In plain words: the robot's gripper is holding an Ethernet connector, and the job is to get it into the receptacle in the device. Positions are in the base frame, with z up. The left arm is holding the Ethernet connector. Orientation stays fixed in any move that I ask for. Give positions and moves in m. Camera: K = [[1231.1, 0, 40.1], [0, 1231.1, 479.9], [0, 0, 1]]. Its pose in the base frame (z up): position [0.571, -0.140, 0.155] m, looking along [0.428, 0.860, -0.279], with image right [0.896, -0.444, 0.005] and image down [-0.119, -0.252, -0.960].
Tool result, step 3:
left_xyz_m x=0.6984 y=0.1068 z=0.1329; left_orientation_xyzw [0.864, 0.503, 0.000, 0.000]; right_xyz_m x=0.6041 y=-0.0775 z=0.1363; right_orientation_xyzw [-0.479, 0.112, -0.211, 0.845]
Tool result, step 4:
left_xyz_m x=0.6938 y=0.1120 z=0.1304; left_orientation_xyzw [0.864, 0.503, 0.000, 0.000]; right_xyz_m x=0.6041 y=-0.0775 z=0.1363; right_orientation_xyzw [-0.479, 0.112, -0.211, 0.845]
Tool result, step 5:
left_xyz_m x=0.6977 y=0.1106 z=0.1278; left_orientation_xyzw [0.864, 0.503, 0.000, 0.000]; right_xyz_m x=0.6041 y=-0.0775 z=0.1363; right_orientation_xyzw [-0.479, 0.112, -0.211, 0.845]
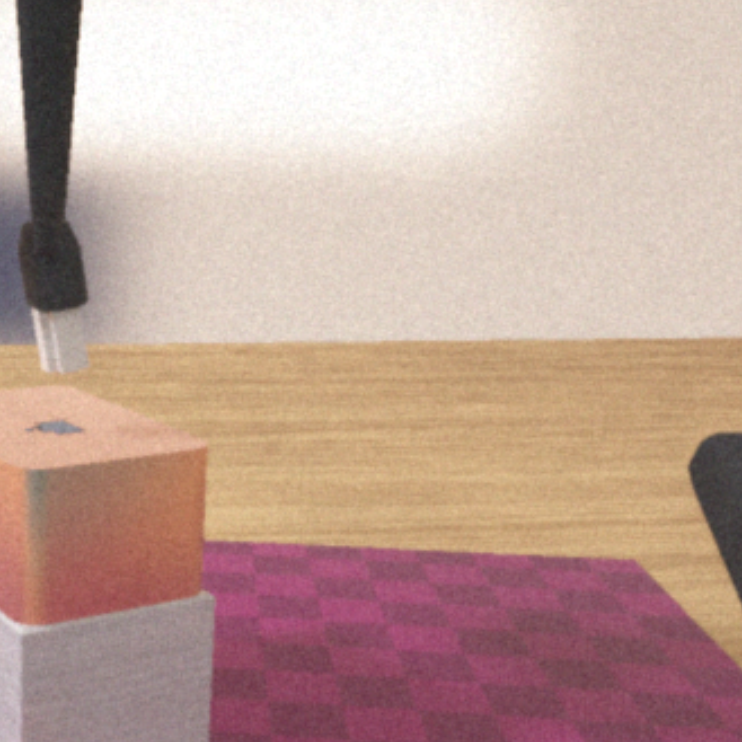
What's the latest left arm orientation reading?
[0.864, 0.503, 0.000, 0.000]

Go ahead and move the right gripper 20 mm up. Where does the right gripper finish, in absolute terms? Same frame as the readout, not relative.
x=0.6041 y=-0.0775 z=0.1563

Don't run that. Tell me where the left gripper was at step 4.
x=0.6938 y=0.1120 z=0.1304

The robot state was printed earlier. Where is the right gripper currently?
x=0.6041 y=-0.0775 z=0.1363
